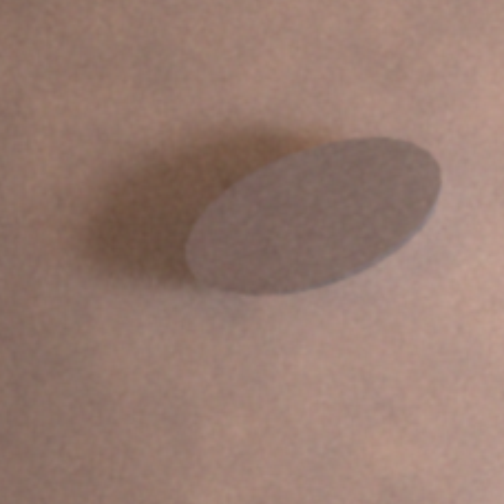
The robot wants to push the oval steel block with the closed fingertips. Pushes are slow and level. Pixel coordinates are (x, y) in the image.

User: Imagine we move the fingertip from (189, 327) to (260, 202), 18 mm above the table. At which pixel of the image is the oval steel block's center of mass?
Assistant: (318, 218)

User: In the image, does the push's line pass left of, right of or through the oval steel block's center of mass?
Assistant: Left of it

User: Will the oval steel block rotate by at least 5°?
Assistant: Yes.
